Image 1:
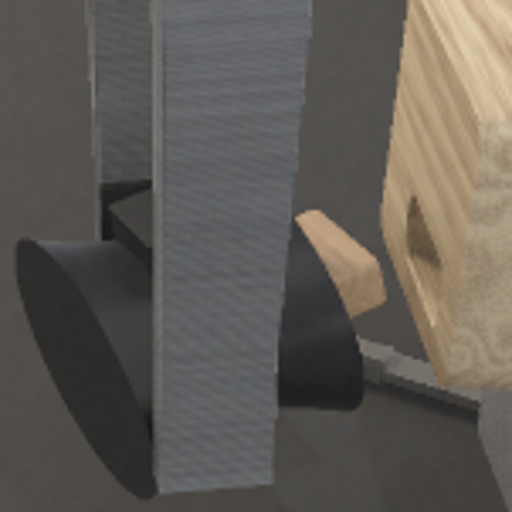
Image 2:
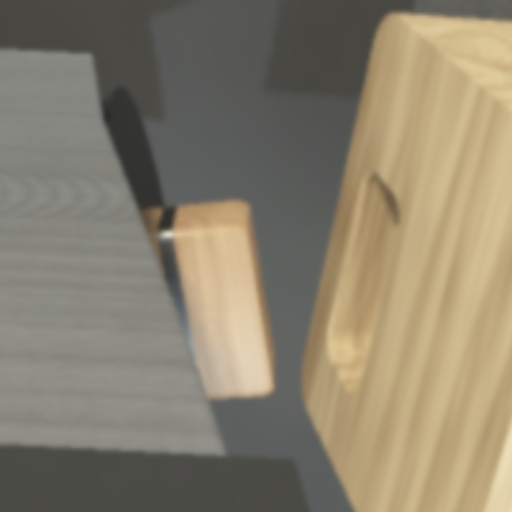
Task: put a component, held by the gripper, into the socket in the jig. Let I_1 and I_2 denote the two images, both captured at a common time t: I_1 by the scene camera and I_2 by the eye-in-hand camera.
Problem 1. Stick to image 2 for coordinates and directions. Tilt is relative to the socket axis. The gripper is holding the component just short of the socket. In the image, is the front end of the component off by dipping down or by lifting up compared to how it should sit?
up

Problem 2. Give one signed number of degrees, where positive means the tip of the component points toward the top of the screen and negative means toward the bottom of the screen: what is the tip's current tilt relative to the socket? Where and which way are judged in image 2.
7

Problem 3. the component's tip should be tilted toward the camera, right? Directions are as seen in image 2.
no

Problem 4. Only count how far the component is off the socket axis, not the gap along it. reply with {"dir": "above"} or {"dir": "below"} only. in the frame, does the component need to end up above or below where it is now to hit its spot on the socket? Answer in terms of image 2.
{"dir": "above"}

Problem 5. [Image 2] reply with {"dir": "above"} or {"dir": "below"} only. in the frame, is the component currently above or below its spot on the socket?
{"dir": "below"}
